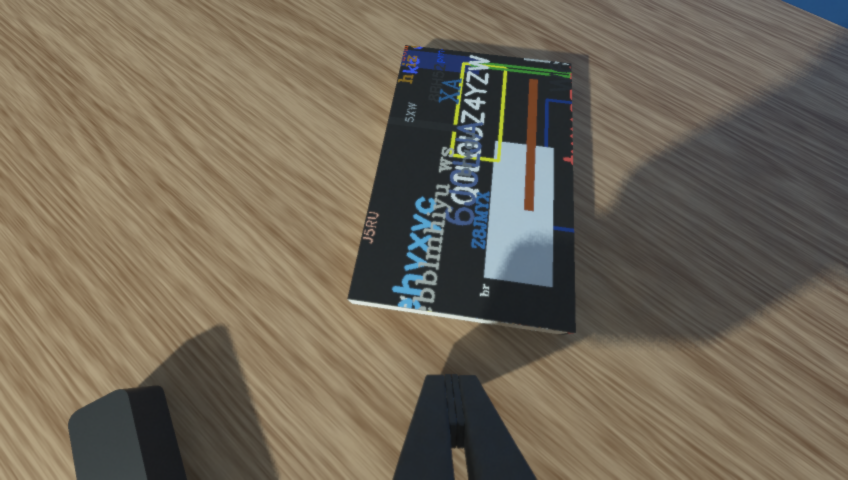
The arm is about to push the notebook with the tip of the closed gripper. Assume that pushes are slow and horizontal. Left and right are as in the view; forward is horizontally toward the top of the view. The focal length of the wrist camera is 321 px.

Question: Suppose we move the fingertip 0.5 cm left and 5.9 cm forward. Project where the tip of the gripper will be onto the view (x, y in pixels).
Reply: (435, 230)

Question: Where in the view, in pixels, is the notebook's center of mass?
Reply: (473, 170)

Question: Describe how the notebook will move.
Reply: It slides, and turns clockwise by about 5° (seen from above).
